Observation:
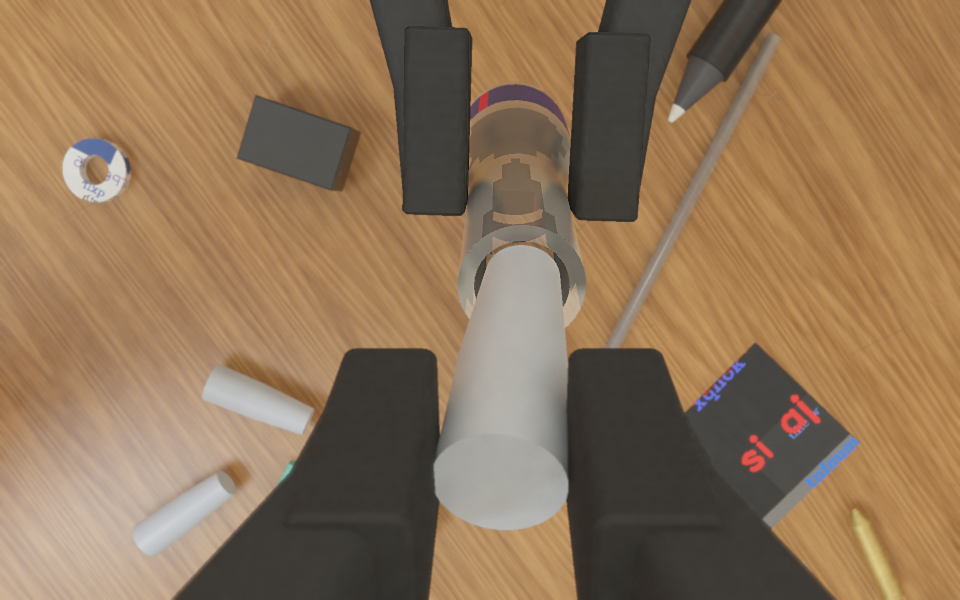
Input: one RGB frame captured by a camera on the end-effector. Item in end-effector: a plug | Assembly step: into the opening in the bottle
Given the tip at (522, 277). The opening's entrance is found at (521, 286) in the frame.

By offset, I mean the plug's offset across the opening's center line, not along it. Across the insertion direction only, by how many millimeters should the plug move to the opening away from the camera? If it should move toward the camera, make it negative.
+1.8 mm

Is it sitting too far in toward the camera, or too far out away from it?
Too far in toward the camera

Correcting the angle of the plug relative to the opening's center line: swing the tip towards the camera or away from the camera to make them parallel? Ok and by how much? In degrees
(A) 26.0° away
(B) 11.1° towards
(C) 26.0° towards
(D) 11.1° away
D

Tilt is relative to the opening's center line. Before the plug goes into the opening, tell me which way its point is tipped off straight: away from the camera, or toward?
Toward

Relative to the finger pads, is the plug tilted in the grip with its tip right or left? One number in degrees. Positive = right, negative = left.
4.7

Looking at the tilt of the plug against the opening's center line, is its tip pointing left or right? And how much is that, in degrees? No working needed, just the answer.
5.3° right

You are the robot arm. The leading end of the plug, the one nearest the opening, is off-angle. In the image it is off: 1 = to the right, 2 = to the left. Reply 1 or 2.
1

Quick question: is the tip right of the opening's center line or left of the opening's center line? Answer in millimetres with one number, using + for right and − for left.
0.2

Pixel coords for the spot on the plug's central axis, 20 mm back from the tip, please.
(511, 372)

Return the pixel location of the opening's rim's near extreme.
(519, 241)

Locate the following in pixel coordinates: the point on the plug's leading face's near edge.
(520, 245)

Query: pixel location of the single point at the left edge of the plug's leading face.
(485, 277)

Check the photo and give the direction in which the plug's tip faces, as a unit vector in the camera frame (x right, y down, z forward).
[0.10, -0.57, 0.81]

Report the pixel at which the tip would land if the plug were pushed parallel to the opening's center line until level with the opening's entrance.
(522, 273)

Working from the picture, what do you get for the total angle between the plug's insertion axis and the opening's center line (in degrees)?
12.3
